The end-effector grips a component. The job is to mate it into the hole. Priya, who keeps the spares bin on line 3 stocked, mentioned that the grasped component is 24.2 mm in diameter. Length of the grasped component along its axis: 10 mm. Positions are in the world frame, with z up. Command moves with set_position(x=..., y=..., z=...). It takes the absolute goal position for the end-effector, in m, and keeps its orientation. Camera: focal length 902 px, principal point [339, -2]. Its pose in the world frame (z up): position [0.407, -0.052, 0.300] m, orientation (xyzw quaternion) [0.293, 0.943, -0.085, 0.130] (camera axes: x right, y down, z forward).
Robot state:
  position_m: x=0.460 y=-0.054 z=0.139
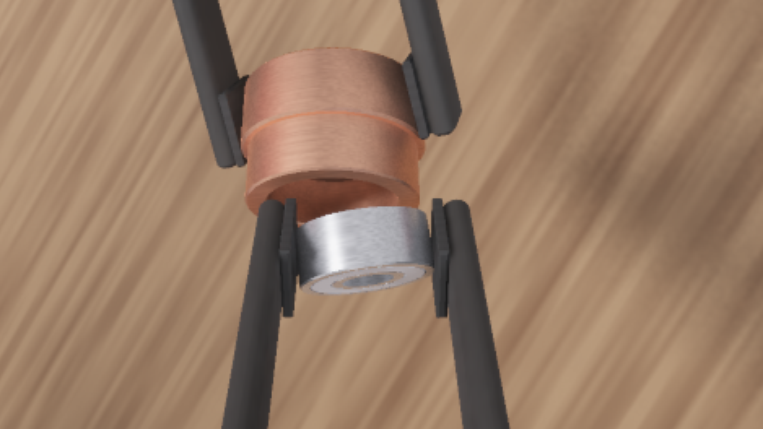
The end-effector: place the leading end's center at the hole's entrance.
set_position(x=0.464, y=-0.060, z=0.134)
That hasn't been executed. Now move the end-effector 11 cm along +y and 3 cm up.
set_position(x=0.460, y=0.056, z=0.169)
